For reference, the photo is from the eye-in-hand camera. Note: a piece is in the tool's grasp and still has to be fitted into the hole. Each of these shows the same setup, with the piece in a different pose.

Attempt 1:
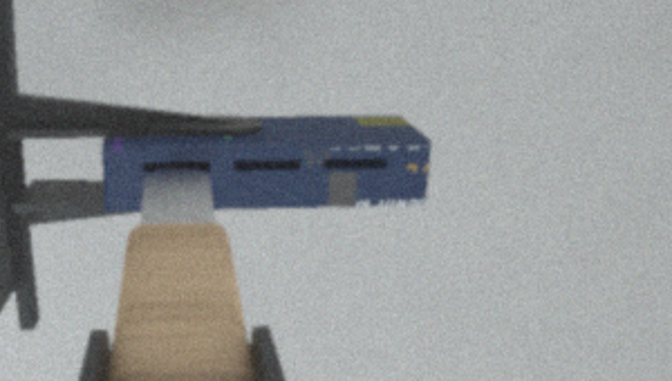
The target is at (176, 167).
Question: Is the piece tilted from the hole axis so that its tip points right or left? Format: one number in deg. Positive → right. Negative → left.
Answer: 0
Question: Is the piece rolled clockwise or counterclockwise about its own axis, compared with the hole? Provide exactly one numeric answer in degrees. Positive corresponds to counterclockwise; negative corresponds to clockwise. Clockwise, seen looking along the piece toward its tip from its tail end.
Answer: 0
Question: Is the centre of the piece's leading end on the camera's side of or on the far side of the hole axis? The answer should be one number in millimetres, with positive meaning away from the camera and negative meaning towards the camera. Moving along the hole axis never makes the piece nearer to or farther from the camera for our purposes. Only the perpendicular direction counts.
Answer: 0.0
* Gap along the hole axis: 2.9 mm

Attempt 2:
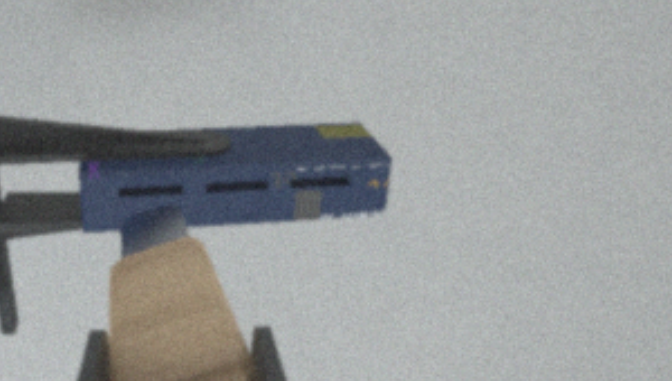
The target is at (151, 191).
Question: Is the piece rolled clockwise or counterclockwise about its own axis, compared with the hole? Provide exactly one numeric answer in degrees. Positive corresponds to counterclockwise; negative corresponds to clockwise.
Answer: 16
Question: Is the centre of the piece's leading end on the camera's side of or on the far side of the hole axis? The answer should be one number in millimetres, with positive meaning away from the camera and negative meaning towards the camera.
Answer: 1.1
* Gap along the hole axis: 11.4 mm

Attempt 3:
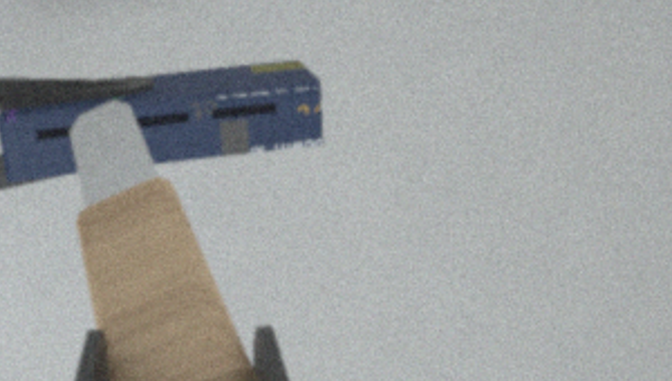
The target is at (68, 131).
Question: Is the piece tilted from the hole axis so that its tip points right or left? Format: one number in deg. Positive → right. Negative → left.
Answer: -12
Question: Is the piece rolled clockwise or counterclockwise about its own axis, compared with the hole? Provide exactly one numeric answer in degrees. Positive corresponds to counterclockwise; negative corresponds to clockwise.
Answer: 16
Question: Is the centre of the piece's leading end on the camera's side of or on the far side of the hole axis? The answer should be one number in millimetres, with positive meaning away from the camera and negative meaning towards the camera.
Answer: -13.7
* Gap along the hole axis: 15.6 mm

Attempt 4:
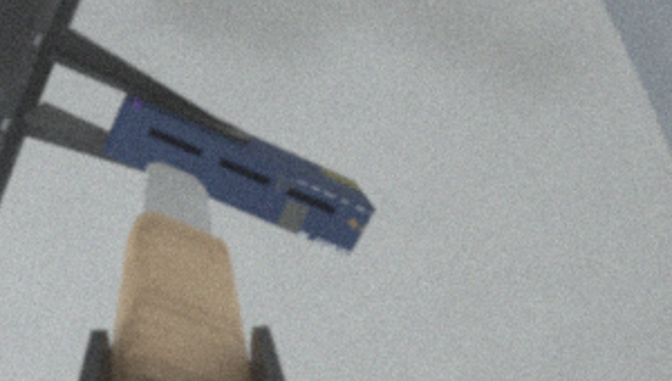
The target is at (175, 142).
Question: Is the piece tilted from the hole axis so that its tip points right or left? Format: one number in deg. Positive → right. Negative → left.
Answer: 0
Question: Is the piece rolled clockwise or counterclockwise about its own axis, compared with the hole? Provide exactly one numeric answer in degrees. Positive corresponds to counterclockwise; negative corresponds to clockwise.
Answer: 0
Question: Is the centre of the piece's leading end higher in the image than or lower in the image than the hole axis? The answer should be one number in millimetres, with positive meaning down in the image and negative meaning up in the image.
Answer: -3.3
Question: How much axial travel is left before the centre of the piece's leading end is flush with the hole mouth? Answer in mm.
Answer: Hard to tell at this size: roughly 24 to 51 mm. A closer look would settle it.
